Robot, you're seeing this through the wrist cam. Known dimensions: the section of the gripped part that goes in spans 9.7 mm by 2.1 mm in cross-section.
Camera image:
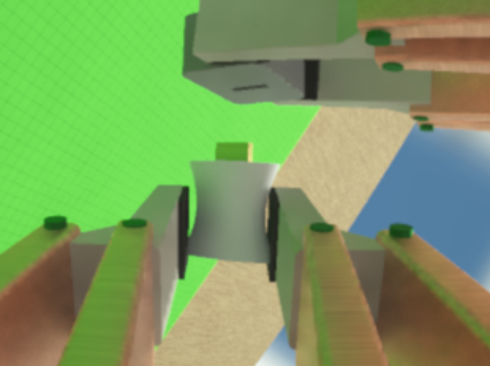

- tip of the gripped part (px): (234, 142)
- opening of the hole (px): (249, 87)
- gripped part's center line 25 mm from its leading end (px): (228, 240)
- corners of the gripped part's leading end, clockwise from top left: (216, 142), (248, 142), (251, 143), (220, 142)
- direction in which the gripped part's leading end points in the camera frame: [0.06, -1.00, 0.04]
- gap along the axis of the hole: 15.7 mm
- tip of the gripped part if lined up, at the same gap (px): (249, 145)
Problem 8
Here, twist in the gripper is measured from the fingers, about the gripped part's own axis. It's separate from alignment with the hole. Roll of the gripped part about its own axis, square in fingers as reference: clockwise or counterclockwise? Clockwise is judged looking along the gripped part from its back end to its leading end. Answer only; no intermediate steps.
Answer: counterclockwise
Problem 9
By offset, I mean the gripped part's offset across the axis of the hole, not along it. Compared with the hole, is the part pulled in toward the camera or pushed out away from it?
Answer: Pulled in
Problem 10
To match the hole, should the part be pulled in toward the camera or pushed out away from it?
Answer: Pushed out
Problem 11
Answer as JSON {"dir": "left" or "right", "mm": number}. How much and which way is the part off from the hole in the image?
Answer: {"dir": "left", "mm": 3.9}
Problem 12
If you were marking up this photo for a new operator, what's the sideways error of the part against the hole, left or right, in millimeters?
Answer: Left, 3.9 mm
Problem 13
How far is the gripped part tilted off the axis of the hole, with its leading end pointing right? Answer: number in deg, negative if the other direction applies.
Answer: 3
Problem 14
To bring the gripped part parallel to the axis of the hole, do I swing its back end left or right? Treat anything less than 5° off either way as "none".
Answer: none
